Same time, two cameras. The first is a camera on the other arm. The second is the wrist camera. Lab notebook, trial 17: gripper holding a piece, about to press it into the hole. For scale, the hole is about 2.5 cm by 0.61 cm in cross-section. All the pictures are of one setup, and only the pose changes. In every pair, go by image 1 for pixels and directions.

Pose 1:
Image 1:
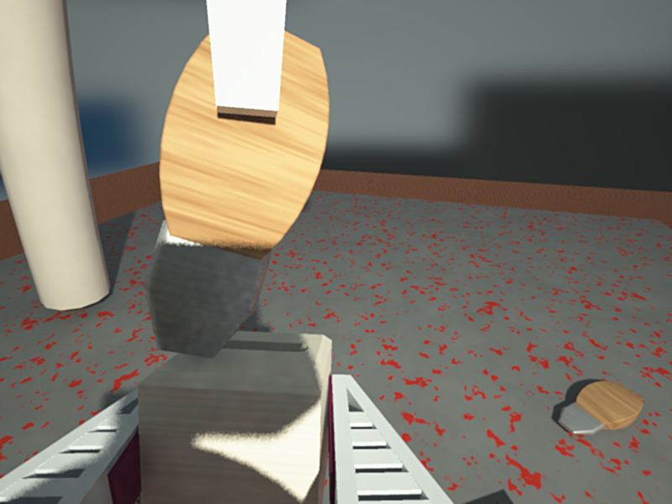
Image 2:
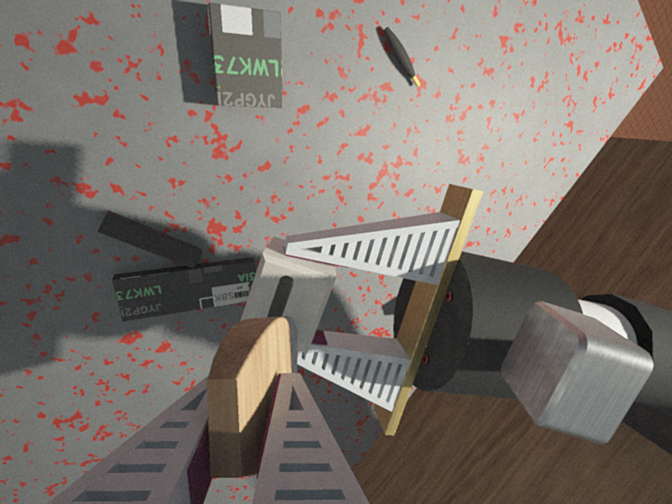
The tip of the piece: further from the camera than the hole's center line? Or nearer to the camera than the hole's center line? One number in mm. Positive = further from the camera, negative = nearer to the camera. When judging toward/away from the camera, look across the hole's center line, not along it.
-6
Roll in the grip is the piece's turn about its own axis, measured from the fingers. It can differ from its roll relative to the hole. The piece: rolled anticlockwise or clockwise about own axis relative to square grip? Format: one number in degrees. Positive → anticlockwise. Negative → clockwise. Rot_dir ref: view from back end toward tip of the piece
4
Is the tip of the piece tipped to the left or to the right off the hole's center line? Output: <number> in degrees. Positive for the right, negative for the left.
-16
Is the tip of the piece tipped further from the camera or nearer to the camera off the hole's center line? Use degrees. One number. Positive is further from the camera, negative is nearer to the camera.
-5

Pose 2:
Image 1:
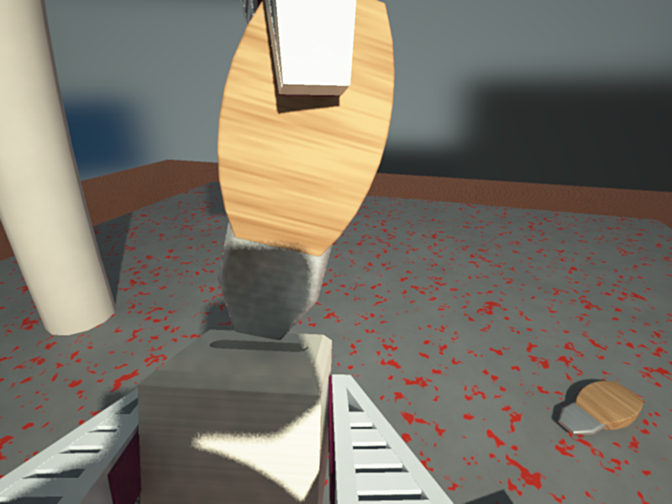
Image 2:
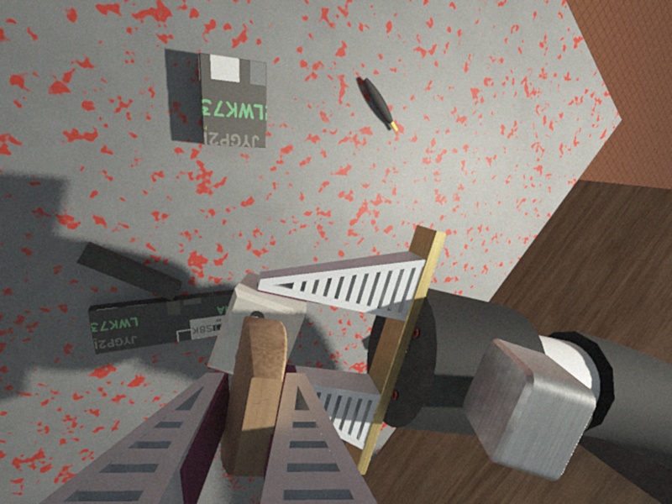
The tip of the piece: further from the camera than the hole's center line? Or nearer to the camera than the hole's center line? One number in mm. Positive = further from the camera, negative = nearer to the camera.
0
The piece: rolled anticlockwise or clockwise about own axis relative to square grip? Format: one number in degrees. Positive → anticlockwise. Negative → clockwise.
-10
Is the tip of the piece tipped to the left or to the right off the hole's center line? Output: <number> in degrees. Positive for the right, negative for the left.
-11
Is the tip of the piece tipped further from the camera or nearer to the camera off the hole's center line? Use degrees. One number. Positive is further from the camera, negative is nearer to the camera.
11

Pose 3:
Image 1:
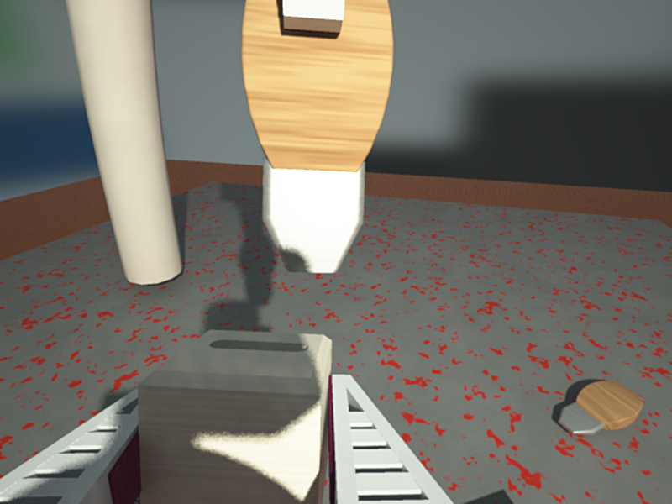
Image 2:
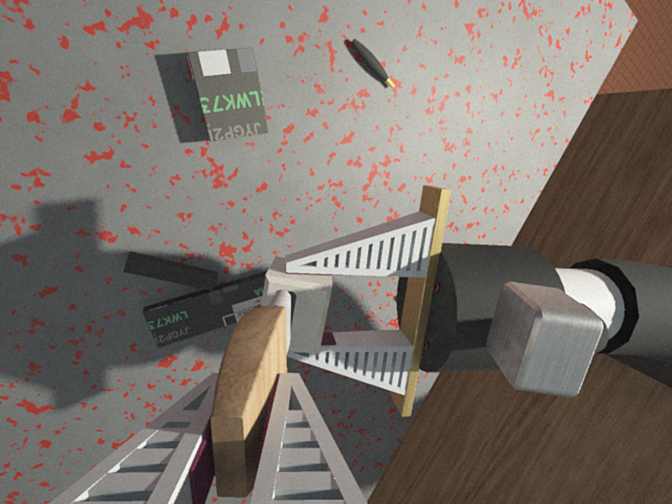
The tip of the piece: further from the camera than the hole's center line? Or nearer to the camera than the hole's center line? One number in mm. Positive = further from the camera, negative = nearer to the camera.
-3
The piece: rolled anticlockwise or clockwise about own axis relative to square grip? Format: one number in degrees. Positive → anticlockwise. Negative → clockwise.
0
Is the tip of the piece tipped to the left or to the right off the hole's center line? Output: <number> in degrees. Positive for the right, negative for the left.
0
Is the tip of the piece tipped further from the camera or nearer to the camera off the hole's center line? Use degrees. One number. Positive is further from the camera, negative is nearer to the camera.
-3
